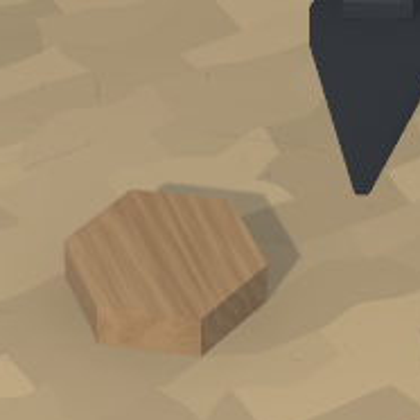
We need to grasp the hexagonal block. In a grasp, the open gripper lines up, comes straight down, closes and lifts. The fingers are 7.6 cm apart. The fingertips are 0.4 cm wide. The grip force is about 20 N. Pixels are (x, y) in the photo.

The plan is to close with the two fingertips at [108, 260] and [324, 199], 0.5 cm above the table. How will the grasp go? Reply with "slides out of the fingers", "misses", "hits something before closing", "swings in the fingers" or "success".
hits something before closing
